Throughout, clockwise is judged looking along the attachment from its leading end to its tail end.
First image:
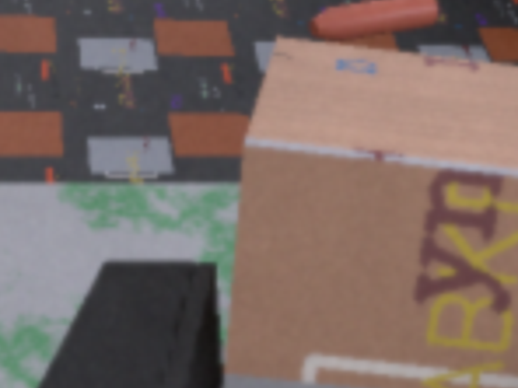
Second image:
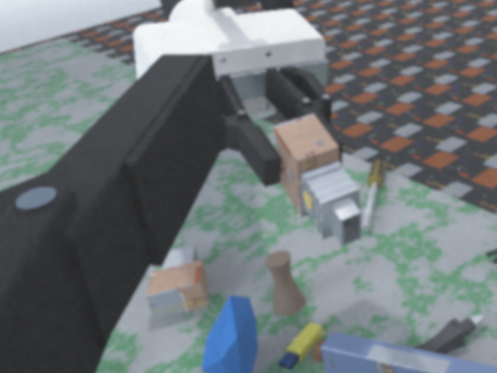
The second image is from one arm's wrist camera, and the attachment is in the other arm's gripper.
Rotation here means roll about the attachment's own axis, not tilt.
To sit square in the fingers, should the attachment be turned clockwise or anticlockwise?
Clockwise
